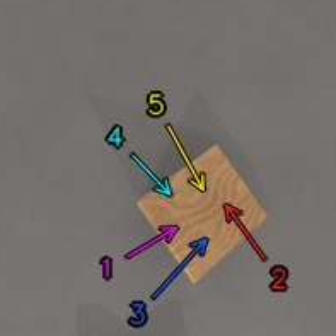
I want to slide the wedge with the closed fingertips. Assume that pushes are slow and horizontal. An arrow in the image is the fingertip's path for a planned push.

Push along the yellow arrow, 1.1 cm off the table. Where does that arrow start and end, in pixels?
From (168, 125) to (203, 189)

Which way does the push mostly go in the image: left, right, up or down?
down

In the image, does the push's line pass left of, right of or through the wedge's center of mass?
Right of it

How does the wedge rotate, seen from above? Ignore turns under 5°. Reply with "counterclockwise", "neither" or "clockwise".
clockwise
